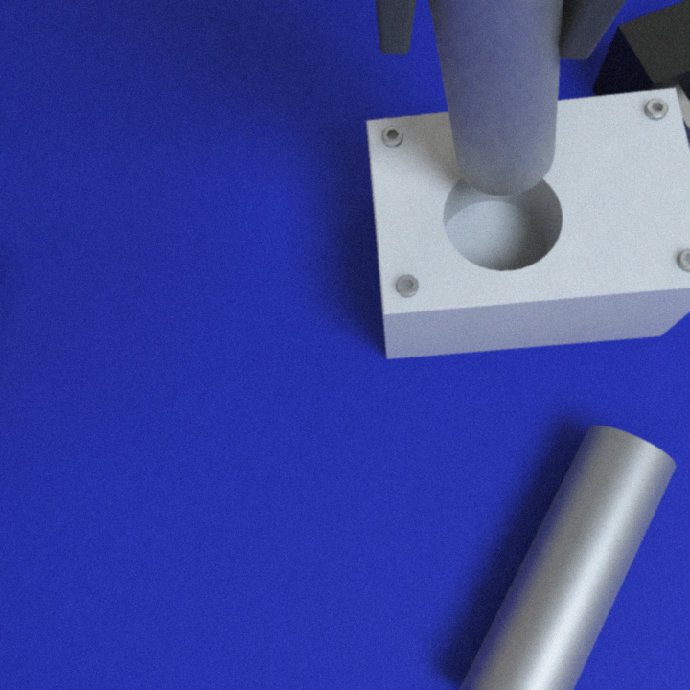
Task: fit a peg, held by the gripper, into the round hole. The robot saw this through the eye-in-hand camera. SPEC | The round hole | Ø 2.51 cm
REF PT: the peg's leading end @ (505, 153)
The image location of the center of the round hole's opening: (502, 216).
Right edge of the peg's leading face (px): (553, 159)
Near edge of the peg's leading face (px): (493, 195)
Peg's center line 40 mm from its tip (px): (496, 8)
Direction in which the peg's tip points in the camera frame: [0.25, 0.31, 0.92]
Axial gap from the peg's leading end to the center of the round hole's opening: 7.9 mm
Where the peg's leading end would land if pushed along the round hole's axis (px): (500, 173)
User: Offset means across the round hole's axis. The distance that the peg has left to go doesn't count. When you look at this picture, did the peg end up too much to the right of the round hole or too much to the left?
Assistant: left
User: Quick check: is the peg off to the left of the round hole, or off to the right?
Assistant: It's off to the left.
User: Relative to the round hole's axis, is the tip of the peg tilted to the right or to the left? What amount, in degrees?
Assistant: Right, 10°
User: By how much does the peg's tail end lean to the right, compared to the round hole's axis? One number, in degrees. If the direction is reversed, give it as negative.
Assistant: -10
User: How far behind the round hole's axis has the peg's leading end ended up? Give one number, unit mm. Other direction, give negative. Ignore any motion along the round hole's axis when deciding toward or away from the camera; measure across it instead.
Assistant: 10.0
